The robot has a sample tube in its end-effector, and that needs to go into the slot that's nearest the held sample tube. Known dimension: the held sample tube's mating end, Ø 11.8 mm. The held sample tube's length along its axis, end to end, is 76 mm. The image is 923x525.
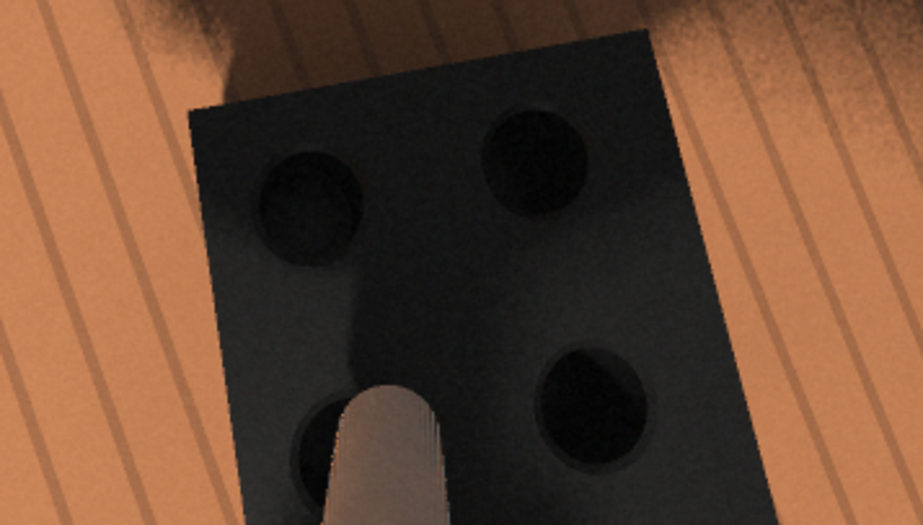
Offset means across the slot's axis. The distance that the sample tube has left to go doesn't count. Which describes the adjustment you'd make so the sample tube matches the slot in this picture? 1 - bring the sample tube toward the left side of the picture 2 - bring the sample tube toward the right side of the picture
1

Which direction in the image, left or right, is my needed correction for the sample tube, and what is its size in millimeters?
Left, 3.1 mm

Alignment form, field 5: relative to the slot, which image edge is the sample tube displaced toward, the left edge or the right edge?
Right edge

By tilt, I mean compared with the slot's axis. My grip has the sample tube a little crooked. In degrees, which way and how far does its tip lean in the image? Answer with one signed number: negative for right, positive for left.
-5°

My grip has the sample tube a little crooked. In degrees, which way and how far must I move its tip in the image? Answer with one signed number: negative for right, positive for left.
5°

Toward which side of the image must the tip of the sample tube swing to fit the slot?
Left

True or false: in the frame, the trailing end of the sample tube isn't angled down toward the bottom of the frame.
False

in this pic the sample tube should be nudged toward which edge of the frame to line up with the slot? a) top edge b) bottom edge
b

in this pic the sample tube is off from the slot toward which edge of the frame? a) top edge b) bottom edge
a
